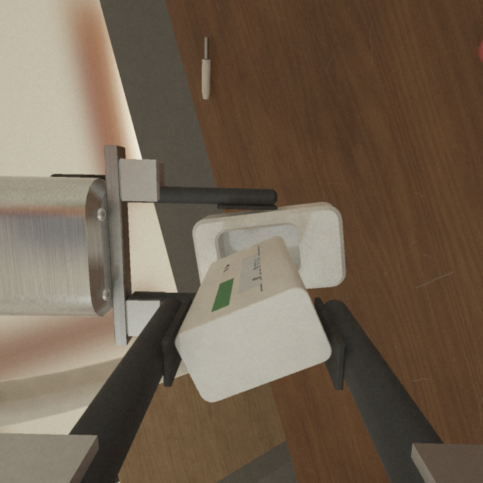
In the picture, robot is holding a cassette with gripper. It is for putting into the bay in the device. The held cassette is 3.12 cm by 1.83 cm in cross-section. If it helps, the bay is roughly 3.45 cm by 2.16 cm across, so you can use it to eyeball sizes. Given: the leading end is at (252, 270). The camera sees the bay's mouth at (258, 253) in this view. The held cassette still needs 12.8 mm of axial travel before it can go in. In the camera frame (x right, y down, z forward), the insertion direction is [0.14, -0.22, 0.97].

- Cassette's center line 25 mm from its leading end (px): (252, 292)
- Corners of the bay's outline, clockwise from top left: (216, 233), (297, 224), (302, 274), (223, 280)
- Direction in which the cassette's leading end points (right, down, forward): [0.04, -0.20, 0.98]
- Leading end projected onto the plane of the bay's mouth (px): (256, 261)
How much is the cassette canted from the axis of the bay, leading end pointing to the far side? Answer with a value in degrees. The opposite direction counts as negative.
3
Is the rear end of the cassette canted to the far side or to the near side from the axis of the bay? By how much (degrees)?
3° to the near side
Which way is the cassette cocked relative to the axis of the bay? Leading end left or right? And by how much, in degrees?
5° left
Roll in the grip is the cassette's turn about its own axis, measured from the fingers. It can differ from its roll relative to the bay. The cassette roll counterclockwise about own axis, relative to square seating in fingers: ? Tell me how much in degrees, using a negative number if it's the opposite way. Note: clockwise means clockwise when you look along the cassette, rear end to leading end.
24
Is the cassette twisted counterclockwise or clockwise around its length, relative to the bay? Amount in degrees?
16° counterclockwise
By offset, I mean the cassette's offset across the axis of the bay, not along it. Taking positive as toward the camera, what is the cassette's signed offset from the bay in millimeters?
-3.6 mm
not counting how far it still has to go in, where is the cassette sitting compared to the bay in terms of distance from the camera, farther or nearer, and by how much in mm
farther, 3.6 mm
